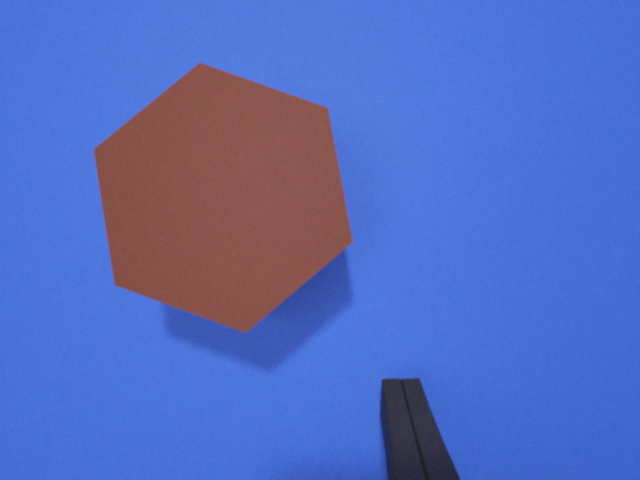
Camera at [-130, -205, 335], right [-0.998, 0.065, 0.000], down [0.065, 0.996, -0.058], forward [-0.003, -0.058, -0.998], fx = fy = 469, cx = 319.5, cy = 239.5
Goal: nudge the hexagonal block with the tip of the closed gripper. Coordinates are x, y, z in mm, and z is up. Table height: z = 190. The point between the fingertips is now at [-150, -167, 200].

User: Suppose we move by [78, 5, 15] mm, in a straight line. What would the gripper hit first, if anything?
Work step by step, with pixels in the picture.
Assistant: Path of the gripper's tip: [399, 395] to [98, 451]
Height above the table: 10 mm to 25 mm
Nothing is in the way.
Answer: Nothing
